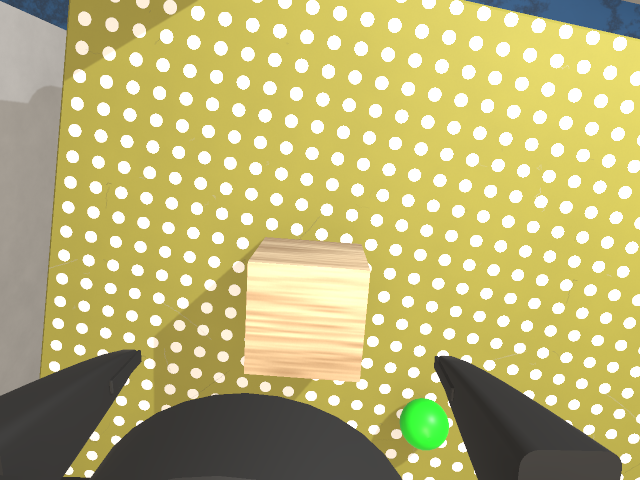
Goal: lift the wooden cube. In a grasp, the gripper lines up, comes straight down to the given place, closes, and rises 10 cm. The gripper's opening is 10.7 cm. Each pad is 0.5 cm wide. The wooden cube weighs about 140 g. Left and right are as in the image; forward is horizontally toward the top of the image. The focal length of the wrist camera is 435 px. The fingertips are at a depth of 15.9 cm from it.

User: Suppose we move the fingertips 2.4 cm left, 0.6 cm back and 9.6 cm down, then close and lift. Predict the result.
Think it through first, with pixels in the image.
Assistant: Open fingertips: (170, 288) and (353, 291)
Their height above the table: 2.8 cm
Way in: a finger hits the wooden cube at (358, 309).
Answer: A finger hits the wooden cube on the way in.
